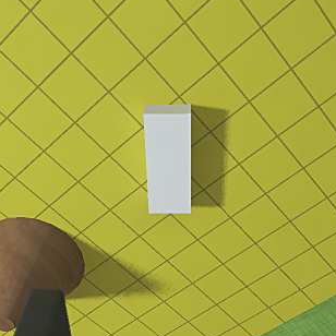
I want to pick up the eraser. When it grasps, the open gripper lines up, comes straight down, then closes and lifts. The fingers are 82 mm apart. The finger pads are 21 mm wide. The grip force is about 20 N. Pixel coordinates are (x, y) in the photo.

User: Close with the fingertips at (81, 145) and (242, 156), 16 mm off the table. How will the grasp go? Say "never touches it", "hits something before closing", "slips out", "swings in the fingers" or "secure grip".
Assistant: never touches it
